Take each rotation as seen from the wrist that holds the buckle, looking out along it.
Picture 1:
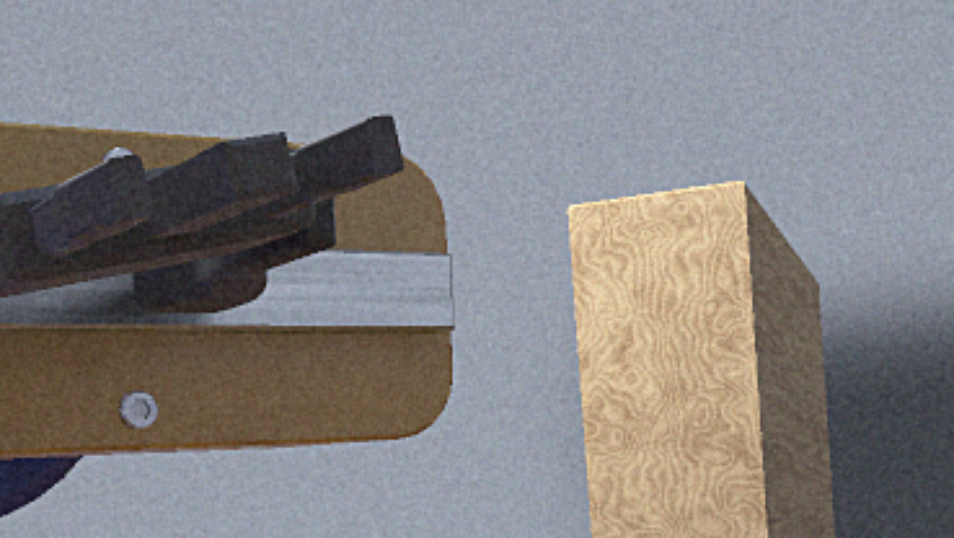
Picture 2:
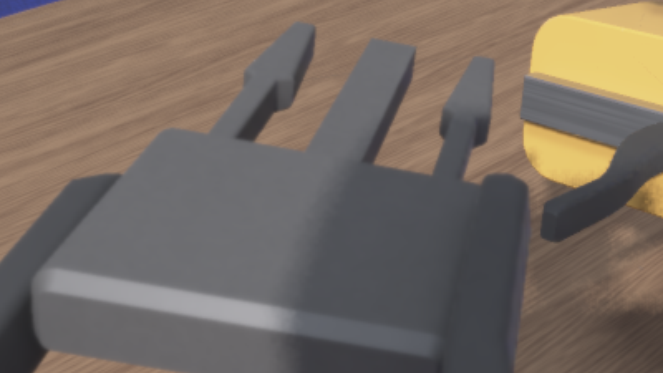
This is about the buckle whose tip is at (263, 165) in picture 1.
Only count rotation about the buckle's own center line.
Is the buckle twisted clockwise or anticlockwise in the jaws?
clockwise
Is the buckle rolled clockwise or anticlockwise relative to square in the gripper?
clockwise
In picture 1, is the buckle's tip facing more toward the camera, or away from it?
toward
